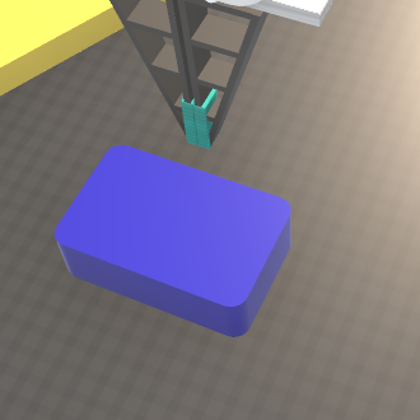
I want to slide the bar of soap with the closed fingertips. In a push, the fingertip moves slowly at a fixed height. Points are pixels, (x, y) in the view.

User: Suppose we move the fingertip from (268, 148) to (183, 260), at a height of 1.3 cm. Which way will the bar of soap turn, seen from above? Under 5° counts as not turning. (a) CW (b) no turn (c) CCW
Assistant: a
